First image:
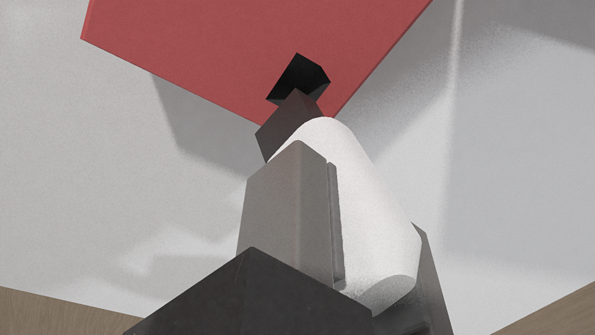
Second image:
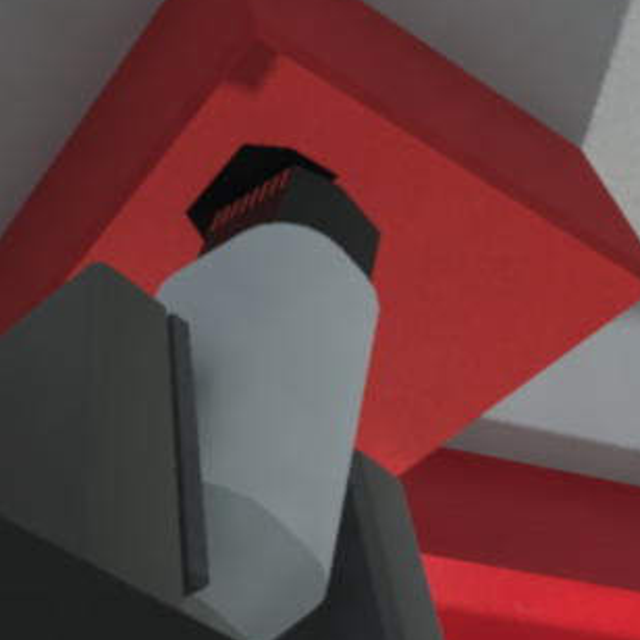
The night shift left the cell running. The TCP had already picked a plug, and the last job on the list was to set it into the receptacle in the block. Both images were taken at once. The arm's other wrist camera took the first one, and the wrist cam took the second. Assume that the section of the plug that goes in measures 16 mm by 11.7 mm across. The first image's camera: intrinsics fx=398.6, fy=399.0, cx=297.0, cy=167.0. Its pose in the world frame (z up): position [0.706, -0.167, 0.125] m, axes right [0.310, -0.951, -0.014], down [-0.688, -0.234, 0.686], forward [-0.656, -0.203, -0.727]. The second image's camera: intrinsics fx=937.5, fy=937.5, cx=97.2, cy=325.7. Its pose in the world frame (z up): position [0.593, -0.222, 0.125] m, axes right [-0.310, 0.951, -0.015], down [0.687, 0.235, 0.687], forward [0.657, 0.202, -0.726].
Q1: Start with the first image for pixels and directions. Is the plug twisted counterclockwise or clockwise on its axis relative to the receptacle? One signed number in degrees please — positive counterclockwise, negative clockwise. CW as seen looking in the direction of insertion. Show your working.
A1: Across its leading end, its midline runs from (271, 142) to (311, 98)
Matched to the receptacle, that would run from (276, 144) to (306, 95)
So it's rolled about 12° clockwise
=> -12
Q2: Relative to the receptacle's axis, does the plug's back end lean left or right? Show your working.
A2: Leading end at (290, 120)
50 mm back along its center line: (374, 290)
If it were straight, that would be at (282, 301)
The difference has a component of 92.1 px right
At about 5.92 px/mm, that's 92.1 / 5.92 = 15.6 mm
Its back end leans asin(15.6 / 50) = 18° that way, so its leading end points left
=> Right
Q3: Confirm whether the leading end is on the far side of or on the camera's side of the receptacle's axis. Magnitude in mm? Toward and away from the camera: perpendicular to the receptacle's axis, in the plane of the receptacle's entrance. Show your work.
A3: The first image: leading end at (290, 120), receptacle at (300, 87)
The second image: leading end at (287, 226), receptacle at (254, 201)
Let g be the gap along the axis, d the offset away from the first image's camera, and s the offset to the right in the first image
s ≈ -2.1 mm
In the first image it looks 8.4 mm out along the axis: 0.53 g + 0.85 d + 0.02 s = 8.4
In the second image it looks 3.4 mm out along the axis: 0.6 g - 0.77 d - 0.23 s = 3.4
Solving: g = 9.8 mm, d = 3.8 mm
=> Far side, 3.8 mm
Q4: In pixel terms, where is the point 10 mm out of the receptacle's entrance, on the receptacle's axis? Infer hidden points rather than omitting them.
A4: (299, 109)
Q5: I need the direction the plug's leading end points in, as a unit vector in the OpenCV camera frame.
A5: [-0.30, -0.66, 0.69]
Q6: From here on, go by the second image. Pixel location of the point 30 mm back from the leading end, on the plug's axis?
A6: (224, 421)
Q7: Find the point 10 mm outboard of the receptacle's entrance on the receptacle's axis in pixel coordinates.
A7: (263, 253)
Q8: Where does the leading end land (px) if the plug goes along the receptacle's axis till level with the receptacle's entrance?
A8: (276, 175)
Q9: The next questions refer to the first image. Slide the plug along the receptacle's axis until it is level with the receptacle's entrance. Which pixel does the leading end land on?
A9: (291, 99)
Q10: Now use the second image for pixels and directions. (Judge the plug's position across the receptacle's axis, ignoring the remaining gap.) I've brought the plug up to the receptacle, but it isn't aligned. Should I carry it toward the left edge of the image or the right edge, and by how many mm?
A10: The left edge, 3.2 mm
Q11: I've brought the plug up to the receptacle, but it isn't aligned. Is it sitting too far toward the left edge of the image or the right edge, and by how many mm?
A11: The right edge, 3.2 mm
